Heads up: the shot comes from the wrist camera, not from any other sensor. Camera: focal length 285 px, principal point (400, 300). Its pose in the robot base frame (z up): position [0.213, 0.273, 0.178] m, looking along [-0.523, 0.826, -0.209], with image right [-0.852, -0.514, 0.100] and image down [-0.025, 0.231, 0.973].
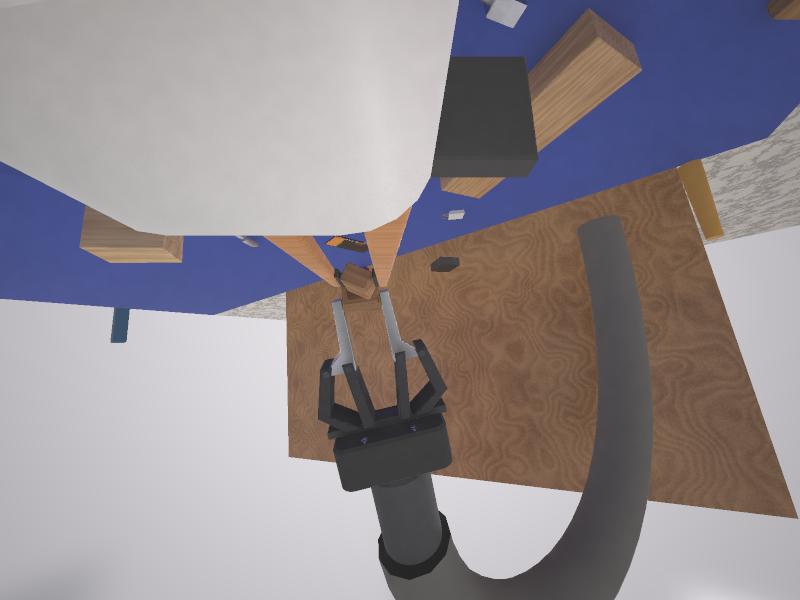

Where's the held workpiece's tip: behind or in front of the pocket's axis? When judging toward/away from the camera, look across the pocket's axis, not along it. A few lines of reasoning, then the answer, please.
Tip at (361, 287), pocket at (359, 289)
Gap along the axis ≈ 7.9 mm
Pushed straight in, it lands at (362, 291)
Its miss has a component of 2.4 px toward the viewer
Scale that way ≈ 1.48 px/mm
Offset = 2.4 / 1.48 = 1.6 mm
=> In front

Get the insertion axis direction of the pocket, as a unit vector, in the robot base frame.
[-0.48, 0.88, 0.03]

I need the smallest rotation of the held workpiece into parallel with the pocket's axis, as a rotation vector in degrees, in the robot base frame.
[1, 0, -3]

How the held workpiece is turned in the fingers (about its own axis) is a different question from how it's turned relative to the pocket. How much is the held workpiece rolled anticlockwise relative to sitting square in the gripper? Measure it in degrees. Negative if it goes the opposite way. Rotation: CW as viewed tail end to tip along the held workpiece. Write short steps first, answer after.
Across its tip, its midline runs from (358, 294) to (365, 280)
Square in the fingers, that would run from (361, 295) to (362, 280)
So it's rolled about 24° clockwise
=> -24

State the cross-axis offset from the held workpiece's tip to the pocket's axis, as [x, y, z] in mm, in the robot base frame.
[2.0, 1.1, -1.1]

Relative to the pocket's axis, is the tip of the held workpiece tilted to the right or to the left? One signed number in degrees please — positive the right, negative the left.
+3

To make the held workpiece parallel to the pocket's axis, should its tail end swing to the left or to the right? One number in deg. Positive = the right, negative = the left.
+3

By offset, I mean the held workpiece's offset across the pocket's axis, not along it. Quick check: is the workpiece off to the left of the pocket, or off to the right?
It's off to the right.

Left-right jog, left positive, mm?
2.0 mm

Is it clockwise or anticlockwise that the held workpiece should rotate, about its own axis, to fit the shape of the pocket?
Anticlockwise

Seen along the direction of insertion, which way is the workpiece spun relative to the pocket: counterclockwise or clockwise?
It's spun clockwise.

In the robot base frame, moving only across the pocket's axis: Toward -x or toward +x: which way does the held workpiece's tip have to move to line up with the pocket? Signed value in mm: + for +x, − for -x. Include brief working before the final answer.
Move to the right ≈ -2.0 mm, along [-0.86, -0.46, -0.22]
Move away from the viewer ≈ 1.6 mm, along [0.18, 0.13, -0.97]
x: -2.0 × -0.86 + 1.6 × 0.18 = 2.0 mm
=> +2.0
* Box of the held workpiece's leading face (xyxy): [348, 276, 375, 299]
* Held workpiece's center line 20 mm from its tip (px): (357, 277)
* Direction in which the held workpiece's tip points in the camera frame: [0.00, 0.22, 0.97]
